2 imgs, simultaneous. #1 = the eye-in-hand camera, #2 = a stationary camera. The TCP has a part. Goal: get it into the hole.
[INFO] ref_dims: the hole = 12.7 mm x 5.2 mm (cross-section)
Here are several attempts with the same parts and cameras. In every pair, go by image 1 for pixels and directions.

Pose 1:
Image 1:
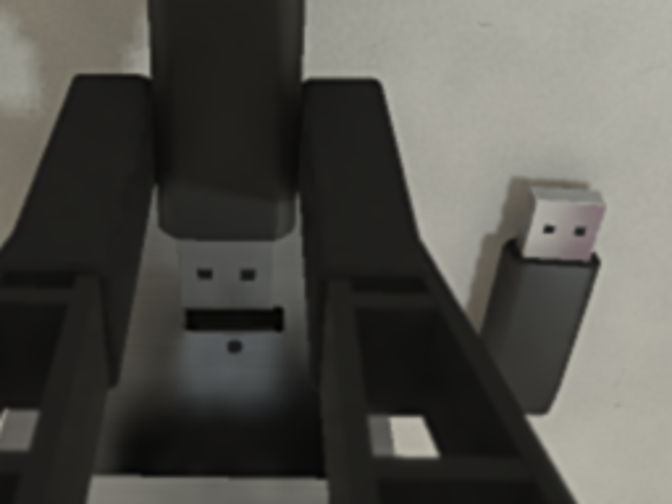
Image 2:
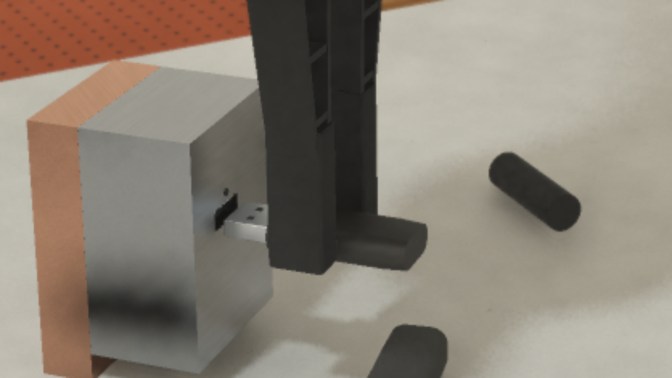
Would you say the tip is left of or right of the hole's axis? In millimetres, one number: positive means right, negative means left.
-1

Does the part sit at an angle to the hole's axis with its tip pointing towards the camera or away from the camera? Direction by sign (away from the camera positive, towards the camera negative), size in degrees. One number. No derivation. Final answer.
0
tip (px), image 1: (227, 298)
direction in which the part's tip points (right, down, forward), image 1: [-0.01, 0.86, 0.51]
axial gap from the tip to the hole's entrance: 2 mm

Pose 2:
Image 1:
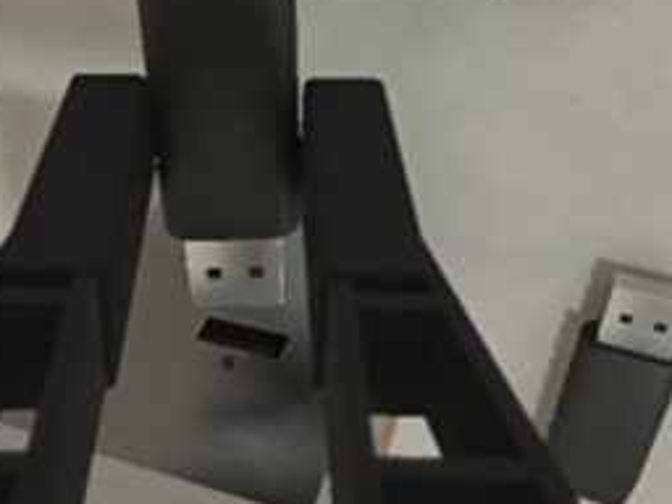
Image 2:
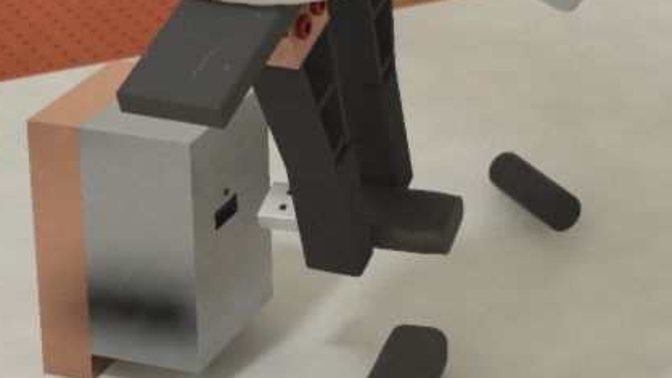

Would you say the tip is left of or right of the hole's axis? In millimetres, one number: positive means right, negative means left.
0

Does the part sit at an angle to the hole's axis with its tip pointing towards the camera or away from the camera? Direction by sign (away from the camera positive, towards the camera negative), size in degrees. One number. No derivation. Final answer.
1
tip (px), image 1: (238, 295)
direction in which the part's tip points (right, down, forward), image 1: [0.05, 0.84, 0.53]
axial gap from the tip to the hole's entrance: 12 mm

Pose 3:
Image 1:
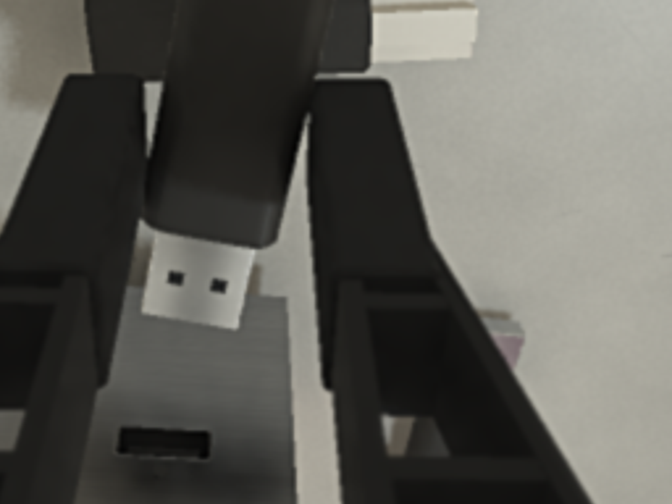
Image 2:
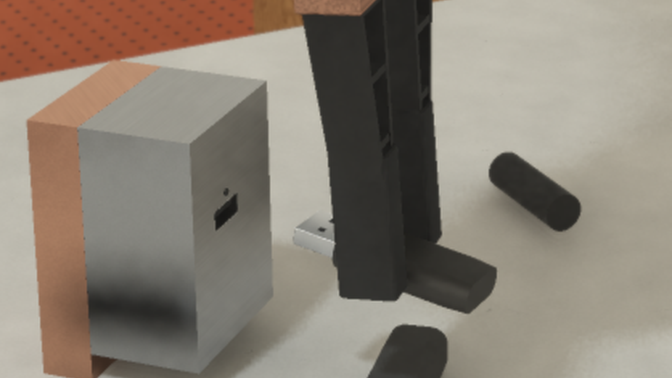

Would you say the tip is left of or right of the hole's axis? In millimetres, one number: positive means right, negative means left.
2

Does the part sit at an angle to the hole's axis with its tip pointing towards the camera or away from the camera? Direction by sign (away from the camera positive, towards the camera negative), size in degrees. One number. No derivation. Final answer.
-7
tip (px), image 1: (189, 313)
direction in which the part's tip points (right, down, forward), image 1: [-0.21, 0.92, 0.33]
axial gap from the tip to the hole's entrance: 22 mm

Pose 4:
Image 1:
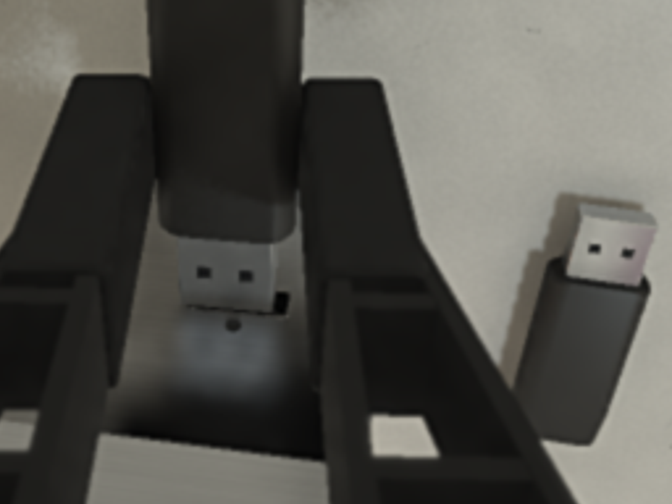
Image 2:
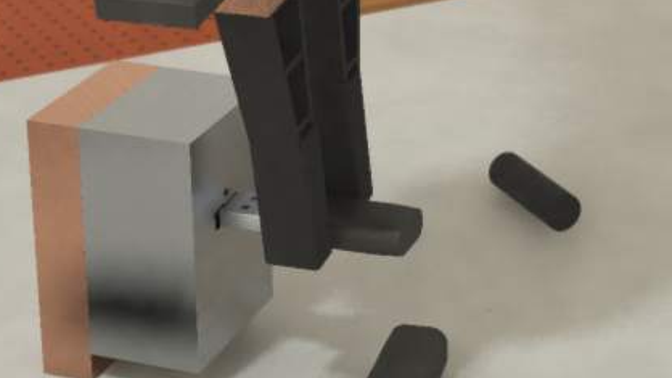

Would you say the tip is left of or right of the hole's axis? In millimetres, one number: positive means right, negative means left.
-2

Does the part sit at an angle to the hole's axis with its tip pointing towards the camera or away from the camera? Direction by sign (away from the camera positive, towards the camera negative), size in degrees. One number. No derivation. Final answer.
1
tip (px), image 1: (227, 298)
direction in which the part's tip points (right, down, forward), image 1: [-0.01, 0.86, 0.51]
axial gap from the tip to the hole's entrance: 0 mm

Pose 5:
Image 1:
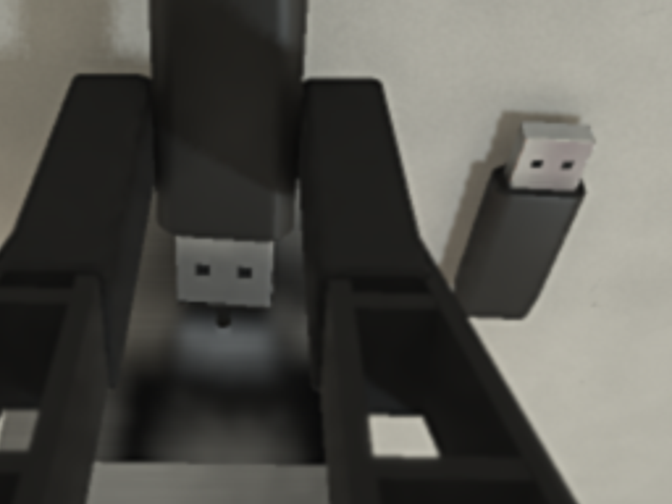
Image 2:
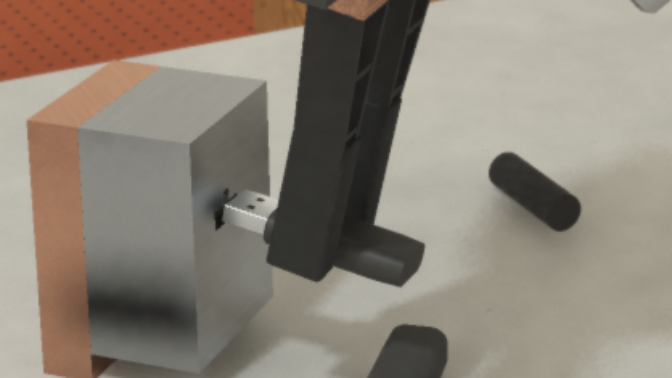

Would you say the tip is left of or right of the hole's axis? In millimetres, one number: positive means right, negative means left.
0

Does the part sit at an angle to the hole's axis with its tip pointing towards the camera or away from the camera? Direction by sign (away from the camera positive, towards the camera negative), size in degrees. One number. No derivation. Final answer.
-10
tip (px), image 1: (225, 293)
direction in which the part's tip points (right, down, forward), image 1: [-0.03, 0.83, 0.55]
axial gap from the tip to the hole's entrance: 2 mm

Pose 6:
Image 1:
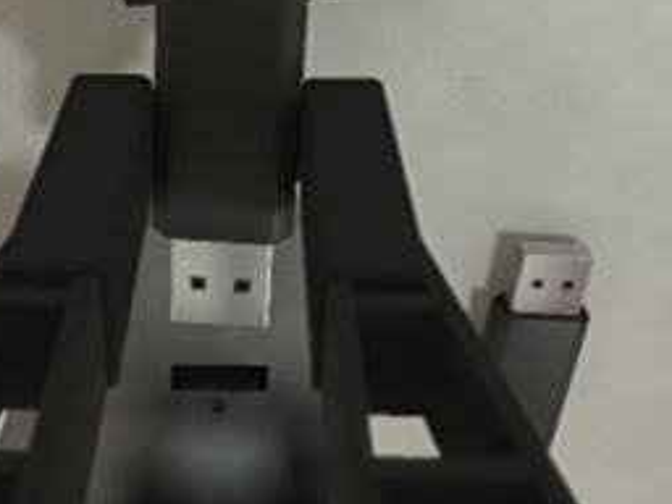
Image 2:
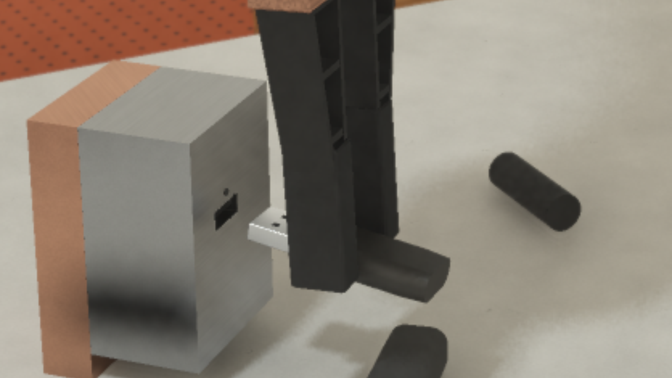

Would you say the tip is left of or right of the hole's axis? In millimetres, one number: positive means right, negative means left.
0

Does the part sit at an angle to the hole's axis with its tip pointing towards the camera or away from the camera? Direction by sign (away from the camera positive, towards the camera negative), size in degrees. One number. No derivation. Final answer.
-8
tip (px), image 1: (220, 316)
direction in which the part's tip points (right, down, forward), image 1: [-0.04, 0.94, 0.34]
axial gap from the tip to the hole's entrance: 9 mm
